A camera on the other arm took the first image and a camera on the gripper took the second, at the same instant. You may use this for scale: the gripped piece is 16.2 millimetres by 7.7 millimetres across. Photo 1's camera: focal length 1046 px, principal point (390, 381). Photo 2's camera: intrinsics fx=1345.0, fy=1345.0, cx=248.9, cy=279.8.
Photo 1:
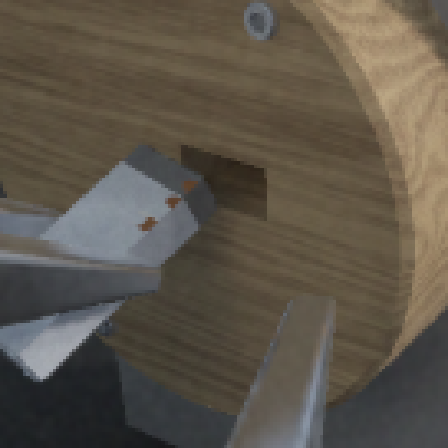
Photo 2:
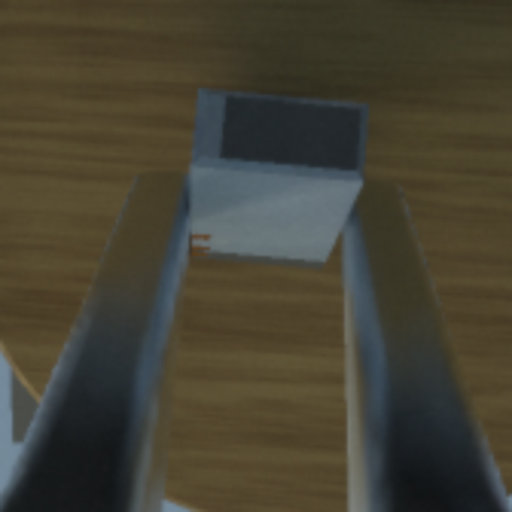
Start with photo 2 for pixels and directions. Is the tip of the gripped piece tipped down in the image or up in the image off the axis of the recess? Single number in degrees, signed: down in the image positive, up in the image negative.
25
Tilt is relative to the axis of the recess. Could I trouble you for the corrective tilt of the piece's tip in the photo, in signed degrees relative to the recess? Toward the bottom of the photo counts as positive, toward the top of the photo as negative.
-25°
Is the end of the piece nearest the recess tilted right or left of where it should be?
left
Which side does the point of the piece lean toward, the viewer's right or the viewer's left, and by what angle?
The viewer's left, 12°
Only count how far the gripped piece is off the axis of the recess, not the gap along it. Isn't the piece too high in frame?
No
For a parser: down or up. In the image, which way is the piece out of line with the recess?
down
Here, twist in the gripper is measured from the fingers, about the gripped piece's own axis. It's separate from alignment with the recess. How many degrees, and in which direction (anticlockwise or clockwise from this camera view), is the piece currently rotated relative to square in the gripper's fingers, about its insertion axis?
3°, clockwise
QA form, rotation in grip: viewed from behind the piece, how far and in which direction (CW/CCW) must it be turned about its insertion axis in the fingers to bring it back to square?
3° CCW
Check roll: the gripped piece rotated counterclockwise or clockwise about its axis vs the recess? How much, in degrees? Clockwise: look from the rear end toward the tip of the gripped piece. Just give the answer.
clockwise, 2°
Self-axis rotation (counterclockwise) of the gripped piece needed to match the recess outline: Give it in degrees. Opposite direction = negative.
2
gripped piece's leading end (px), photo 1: (182, 173)
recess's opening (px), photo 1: (223, 182)
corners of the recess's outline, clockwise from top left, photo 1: (180, 143), (265, 169), (267, 221), (184, 194)
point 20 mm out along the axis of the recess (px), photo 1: (145, 227)
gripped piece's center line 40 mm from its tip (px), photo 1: (11, 335)
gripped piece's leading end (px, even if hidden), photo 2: (258, 234)
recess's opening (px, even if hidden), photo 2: (212, 219)
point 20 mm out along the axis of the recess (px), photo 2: (174, 253)
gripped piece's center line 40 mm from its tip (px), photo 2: (279, 141)
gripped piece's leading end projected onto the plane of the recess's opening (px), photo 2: (263, 230)
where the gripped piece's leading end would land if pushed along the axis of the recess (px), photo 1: (193, 167)
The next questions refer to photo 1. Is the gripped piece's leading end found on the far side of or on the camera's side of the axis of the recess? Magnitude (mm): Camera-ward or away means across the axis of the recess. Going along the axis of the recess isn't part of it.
far side, 5 mm
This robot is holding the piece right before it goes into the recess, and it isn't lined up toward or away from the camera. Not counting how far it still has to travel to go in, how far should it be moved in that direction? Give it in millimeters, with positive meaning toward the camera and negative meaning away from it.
+5 mm
